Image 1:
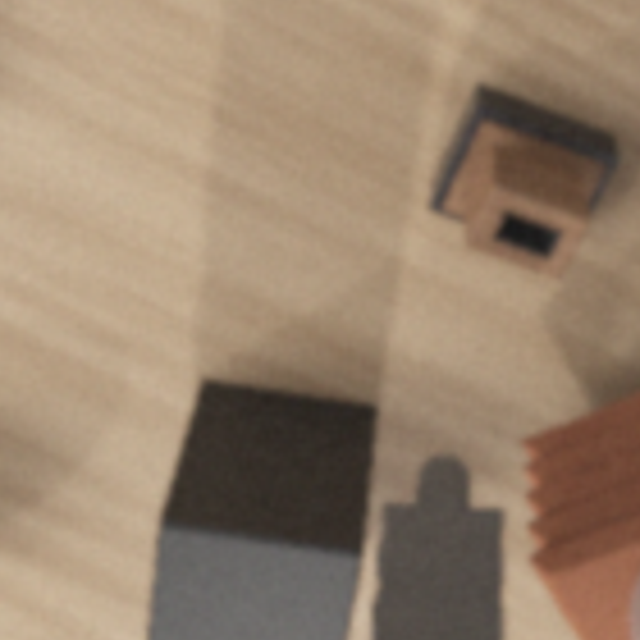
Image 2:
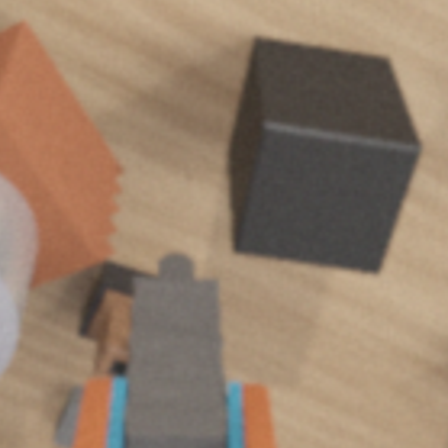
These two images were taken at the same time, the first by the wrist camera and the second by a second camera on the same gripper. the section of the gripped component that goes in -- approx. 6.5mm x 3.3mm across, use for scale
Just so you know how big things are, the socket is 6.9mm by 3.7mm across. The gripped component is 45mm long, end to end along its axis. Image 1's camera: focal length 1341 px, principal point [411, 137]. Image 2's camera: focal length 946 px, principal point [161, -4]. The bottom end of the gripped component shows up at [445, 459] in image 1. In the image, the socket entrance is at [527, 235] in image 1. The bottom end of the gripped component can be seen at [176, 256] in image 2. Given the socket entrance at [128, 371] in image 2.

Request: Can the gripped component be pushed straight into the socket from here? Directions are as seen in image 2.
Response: Not yet. Tilt the gripped component's rear end 6° away from the camera, pivoting on its tip. Turn it 21° clockwise, as seen from its rear end. Shift the gripped component 8 mm left and 32 mm away from the camera. Then guide it straight in.
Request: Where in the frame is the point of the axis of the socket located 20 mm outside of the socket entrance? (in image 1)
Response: [535, 331]
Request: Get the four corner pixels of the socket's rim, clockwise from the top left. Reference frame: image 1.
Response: [506, 212], [561, 232], [547, 257], [494, 238]
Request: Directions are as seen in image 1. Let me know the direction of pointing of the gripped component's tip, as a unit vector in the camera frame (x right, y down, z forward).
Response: [0.06, -0.52, 0.85]
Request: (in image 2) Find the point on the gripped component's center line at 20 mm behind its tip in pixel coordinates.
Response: [175, 330]
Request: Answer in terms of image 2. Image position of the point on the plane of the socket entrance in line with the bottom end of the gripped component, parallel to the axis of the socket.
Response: [176, 248]
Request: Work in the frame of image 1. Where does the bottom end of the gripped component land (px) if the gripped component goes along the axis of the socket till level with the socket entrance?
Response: [445, 448]
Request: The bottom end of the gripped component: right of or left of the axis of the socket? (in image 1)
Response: left
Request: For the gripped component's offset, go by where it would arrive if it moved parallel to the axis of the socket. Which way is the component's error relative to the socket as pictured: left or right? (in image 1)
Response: Left
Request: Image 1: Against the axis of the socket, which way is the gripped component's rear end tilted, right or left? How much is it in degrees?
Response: 1° left
